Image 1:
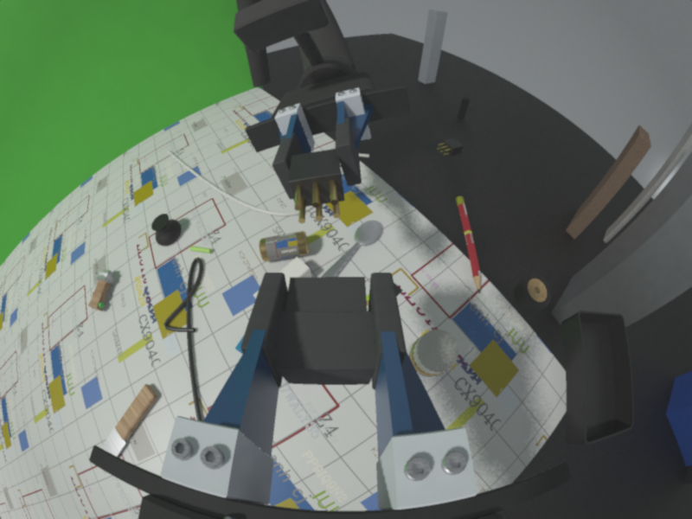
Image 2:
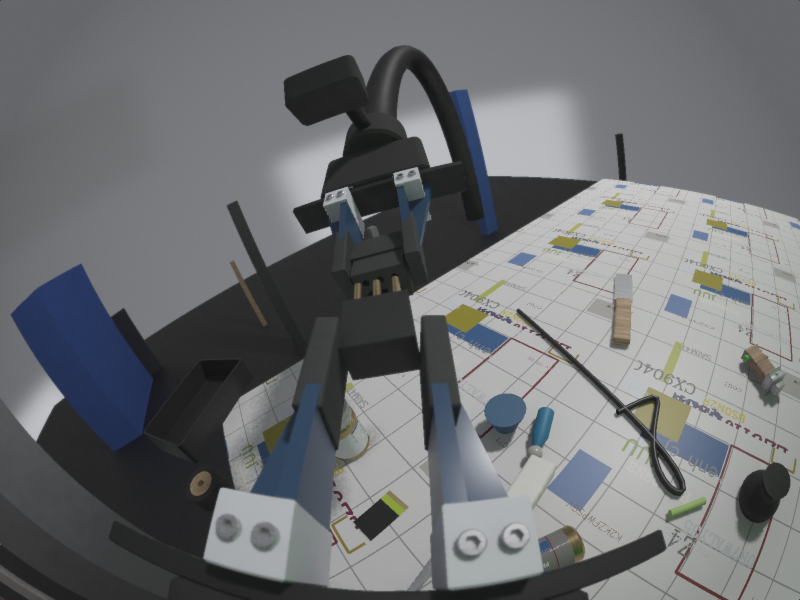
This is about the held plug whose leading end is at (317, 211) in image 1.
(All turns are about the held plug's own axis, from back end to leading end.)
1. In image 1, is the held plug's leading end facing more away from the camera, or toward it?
toward

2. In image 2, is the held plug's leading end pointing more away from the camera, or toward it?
away

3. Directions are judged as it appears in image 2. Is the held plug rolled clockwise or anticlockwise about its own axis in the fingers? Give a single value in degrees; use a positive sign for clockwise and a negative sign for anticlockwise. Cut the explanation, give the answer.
-8
